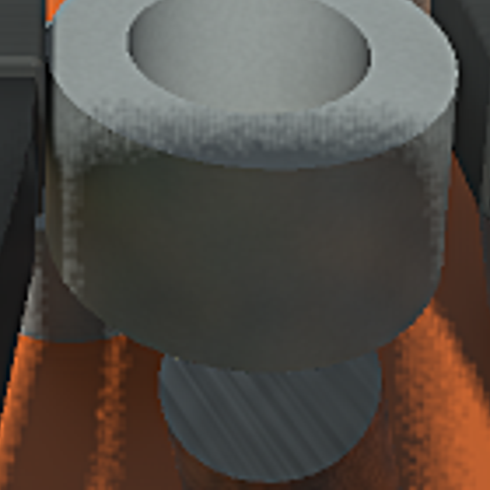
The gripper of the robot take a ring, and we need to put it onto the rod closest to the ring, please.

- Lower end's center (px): (240, 226)
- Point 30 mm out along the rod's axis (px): (219, 139)
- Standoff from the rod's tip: 15.1 mm
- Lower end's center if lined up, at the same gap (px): (245, 262)
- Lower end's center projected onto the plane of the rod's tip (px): (263, 337)
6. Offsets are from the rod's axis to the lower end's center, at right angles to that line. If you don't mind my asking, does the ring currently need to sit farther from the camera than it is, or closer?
closer
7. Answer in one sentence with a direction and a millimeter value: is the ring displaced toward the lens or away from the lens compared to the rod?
It is displaced 4.1 mm away from the lens.
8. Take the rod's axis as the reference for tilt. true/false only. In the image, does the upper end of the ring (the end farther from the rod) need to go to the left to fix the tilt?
true
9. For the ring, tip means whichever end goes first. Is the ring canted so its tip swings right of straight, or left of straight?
Left
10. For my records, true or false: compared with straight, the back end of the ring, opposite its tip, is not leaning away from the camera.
False
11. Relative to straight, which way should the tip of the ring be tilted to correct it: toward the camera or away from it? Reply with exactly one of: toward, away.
away
